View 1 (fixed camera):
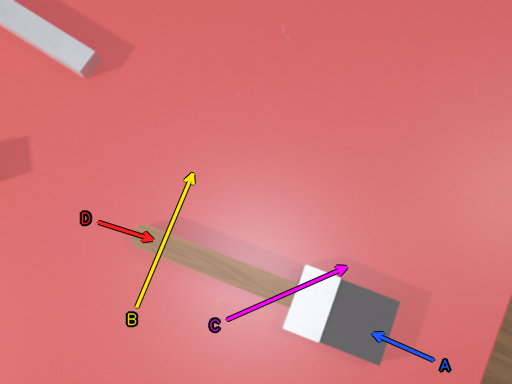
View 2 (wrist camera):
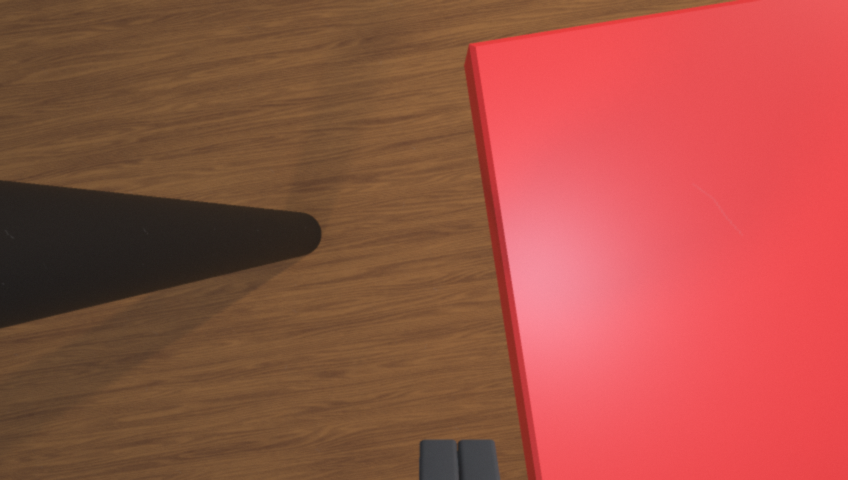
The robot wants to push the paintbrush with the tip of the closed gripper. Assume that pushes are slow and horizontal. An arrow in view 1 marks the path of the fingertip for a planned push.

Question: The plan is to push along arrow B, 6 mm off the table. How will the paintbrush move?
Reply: It slides, and turns clockwise by about 30° (seen from above).
